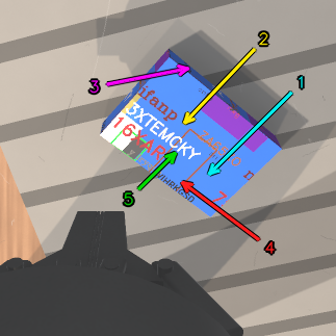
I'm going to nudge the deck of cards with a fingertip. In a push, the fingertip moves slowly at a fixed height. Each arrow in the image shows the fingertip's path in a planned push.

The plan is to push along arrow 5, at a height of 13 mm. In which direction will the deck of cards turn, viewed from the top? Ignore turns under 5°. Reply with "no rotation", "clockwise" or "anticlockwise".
no rotation
